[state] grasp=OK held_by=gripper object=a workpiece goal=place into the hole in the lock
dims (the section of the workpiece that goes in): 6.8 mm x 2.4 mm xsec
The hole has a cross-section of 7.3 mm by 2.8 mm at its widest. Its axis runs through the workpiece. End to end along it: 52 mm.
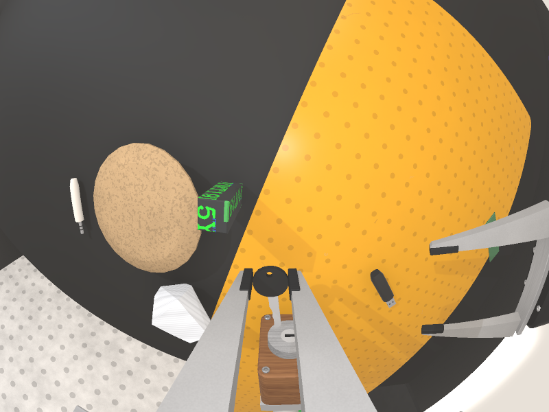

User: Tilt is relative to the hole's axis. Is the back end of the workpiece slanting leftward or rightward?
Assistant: It slants leftward.
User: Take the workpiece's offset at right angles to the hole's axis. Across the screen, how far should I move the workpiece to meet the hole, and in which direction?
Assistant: 9.6 mm to the right
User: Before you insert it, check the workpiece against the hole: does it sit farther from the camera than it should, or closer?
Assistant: Farther
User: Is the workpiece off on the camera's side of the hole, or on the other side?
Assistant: the other side
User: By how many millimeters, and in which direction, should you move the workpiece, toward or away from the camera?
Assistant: 6.5 mm toward the camera
